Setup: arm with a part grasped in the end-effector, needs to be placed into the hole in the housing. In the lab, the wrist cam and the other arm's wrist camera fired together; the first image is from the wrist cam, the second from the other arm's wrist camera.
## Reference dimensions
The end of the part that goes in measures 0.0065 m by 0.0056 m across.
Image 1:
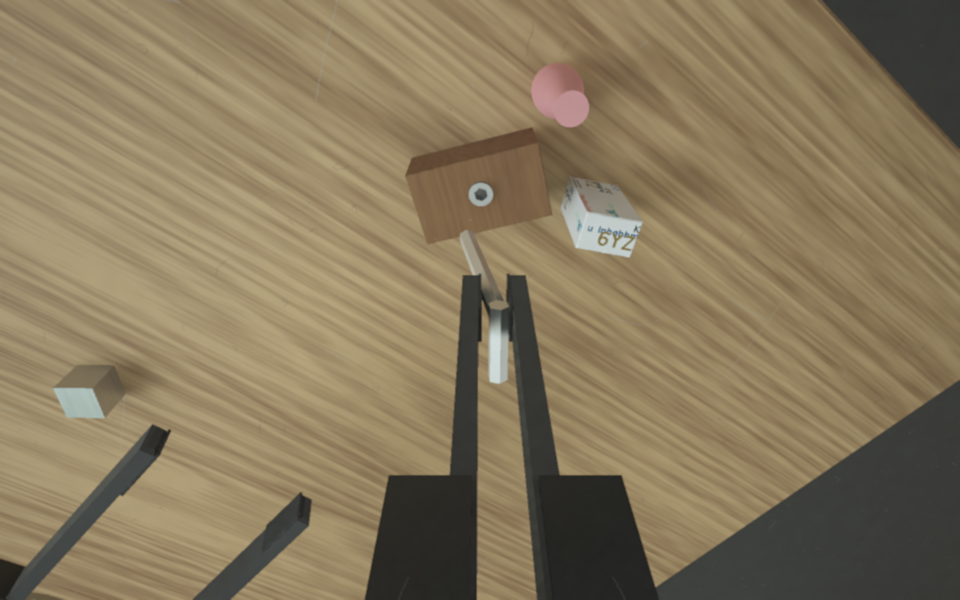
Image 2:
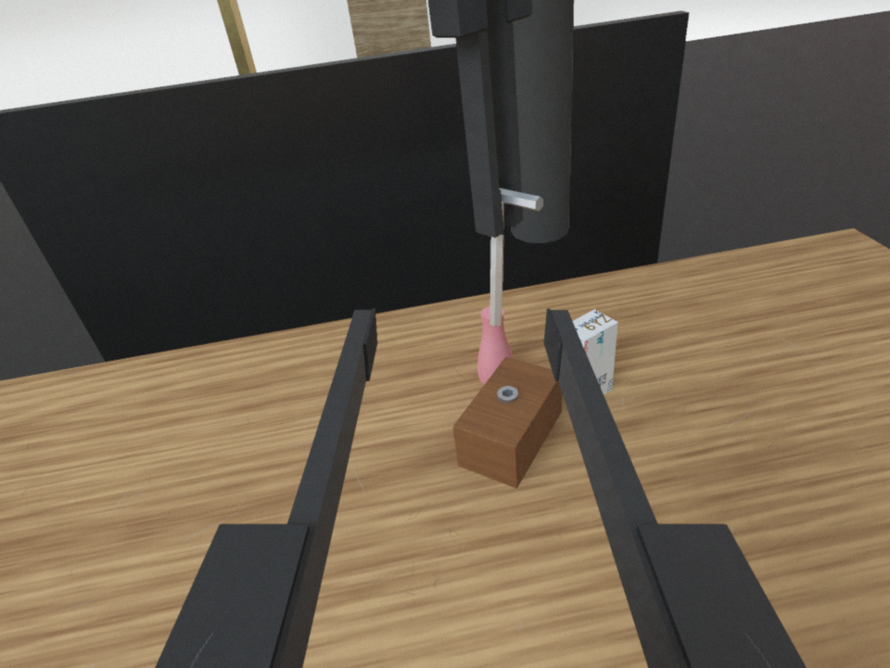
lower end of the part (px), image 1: (466, 236)
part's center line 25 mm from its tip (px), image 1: (476, 260)

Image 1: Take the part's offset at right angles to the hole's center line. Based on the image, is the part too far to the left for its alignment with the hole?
Yes
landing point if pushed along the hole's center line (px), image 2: (500, 398)

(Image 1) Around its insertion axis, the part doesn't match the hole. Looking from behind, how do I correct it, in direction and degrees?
Counter-clockwise by 14°
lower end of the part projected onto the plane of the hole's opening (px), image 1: (468, 194)
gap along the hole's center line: 52.3 mm
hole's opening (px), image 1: (480, 194)
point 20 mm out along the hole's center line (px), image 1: (481, 209)
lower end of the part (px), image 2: (495, 324)

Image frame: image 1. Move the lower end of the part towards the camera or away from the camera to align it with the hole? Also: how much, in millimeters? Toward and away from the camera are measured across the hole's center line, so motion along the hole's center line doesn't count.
0.1 mm away
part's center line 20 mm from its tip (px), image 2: (496, 288)
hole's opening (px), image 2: (507, 393)

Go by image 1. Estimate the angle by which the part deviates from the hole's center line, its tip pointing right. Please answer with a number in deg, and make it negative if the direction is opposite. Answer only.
-9

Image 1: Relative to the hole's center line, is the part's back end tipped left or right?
right
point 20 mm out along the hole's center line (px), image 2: (506, 366)

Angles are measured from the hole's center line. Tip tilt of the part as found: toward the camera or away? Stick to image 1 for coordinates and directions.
As found, the tip is tilted 3° away from the camera.

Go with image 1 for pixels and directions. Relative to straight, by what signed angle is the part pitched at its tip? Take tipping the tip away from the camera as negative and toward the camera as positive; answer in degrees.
-3°
